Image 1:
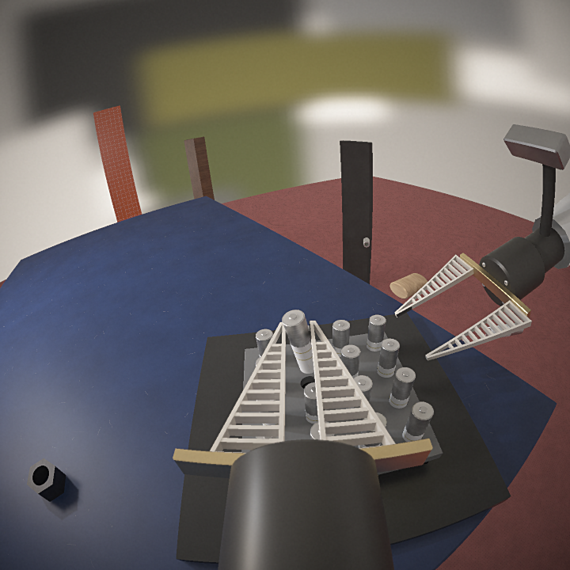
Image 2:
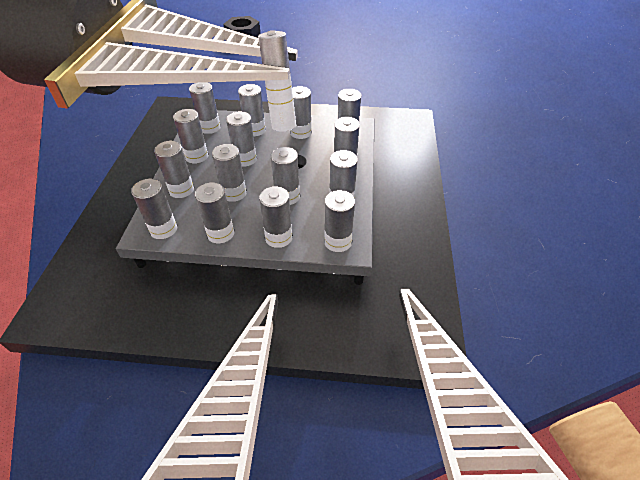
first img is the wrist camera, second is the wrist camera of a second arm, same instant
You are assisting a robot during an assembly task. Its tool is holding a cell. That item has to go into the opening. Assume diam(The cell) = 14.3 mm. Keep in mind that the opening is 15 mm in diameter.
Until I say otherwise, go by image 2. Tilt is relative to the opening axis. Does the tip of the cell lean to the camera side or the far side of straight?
It leans to the camera side, by 11°.

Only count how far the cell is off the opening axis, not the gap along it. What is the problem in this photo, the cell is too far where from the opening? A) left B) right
A

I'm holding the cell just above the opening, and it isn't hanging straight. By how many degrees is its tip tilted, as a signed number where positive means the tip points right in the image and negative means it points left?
3°

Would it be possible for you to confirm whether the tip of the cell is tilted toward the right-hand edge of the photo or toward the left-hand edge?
It is tilted toward the right-hand edge.

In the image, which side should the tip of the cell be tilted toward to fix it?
Left
